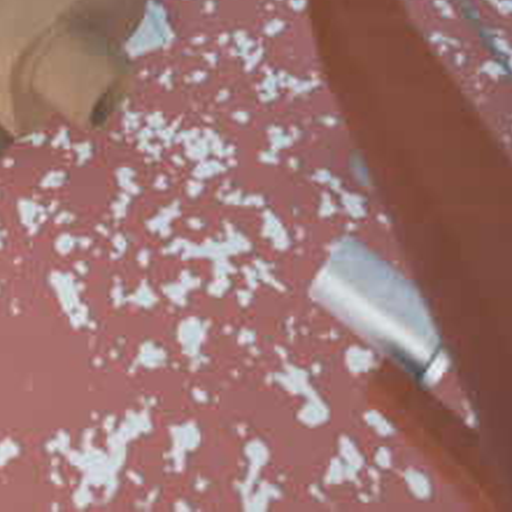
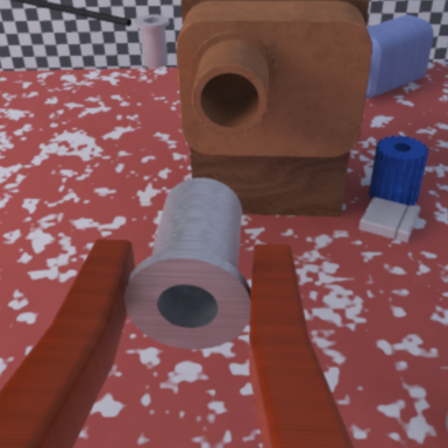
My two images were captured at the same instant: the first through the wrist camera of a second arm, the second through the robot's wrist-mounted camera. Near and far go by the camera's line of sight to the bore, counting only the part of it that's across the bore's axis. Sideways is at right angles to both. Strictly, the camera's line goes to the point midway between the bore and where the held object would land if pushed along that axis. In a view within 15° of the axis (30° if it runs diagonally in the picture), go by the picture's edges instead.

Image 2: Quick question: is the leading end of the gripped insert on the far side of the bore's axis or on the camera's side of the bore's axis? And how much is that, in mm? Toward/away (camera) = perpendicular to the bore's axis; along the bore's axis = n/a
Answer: Camera's side, 5.9 mm
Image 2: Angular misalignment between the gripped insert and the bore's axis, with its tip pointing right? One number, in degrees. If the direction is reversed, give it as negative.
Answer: 0
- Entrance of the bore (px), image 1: (111, 99)
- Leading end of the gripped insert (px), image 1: (326, 262)
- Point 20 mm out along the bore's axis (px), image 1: (175, 149)
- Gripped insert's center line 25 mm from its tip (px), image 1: (442, 354)
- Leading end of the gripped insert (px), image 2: (203, 210)
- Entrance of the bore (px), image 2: (229, 100)
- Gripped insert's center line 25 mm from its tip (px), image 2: (187, 305)
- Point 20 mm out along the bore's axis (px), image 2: (225, 136)
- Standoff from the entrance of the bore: 60.0 mm
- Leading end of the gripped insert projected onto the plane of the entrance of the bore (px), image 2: (224, 79)
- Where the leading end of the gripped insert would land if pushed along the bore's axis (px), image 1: (108, 90)
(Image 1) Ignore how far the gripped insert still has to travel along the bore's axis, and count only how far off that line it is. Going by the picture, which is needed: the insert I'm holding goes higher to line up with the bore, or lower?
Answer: lower
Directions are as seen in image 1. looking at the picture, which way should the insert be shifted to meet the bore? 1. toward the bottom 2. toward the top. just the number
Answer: 1
